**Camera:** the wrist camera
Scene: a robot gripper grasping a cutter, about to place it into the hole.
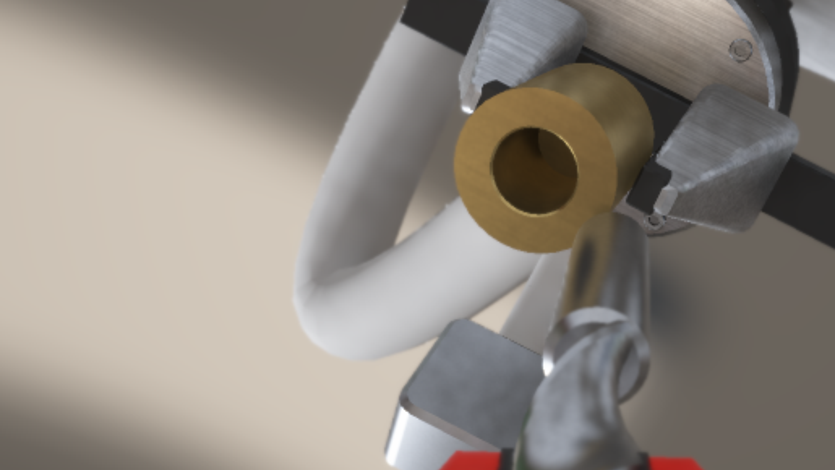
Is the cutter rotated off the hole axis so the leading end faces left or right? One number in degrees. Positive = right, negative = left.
-11.0
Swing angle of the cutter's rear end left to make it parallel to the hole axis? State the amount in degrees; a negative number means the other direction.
11.0
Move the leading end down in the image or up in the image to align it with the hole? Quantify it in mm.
Up, 10.5 mm
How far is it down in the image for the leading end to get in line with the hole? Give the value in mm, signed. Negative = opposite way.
-10.5
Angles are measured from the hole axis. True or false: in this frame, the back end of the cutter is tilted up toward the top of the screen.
True
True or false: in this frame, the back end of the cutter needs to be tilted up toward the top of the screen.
False
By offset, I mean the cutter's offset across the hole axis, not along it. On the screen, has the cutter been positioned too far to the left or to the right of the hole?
It has been positioned too far to the right.
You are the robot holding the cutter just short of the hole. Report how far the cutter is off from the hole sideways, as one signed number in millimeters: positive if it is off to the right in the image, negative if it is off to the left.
+12.1 mm
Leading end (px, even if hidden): x=611, y=247
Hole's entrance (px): x=533, y=171
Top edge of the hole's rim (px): x=533, y=128
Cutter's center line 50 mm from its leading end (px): x=590, y=402
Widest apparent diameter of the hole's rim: 89 px
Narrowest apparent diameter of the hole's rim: 82 px
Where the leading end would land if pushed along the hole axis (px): x=613, y=245
